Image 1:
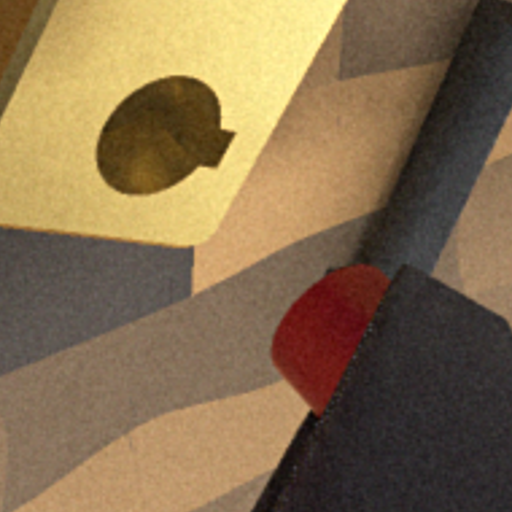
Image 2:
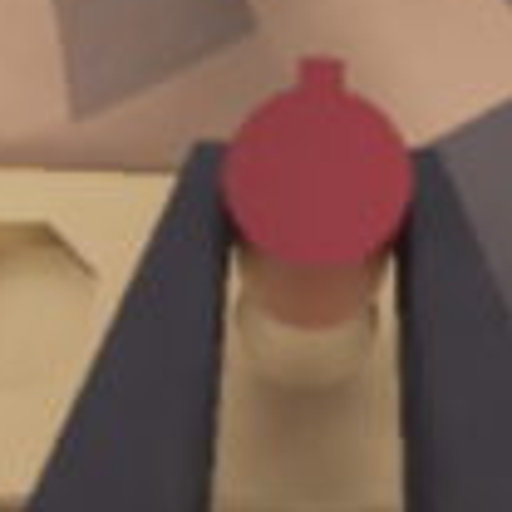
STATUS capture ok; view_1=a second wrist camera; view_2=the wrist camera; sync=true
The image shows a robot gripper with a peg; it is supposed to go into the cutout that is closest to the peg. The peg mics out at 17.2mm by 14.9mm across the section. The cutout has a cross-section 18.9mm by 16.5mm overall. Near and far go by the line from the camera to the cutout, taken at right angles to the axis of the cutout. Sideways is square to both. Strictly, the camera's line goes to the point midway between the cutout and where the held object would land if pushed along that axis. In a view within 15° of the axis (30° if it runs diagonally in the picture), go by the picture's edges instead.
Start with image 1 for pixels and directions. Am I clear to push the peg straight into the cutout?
Yes. It's lined up and straight, so push it straight in.
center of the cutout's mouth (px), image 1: (160, 137)
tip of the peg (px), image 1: (331, 322)
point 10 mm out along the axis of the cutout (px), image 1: (206, 185)
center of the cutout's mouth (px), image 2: (306, 314)
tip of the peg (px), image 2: (312, 253)
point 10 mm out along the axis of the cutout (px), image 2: (308, 298)
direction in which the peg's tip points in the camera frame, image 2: [-0.04, 0.32, 0.95]
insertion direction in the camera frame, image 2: [-0.04, 0.32, 0.95]
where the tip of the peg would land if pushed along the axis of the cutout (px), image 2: (306, 318)
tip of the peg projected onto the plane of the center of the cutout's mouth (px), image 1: (157, 136)
